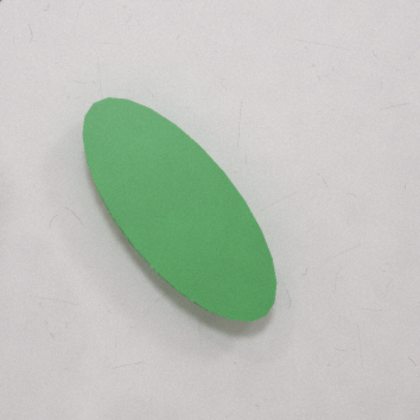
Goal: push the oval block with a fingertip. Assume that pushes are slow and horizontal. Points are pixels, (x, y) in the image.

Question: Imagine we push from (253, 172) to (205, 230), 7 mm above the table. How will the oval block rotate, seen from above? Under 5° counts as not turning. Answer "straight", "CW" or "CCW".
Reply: CW
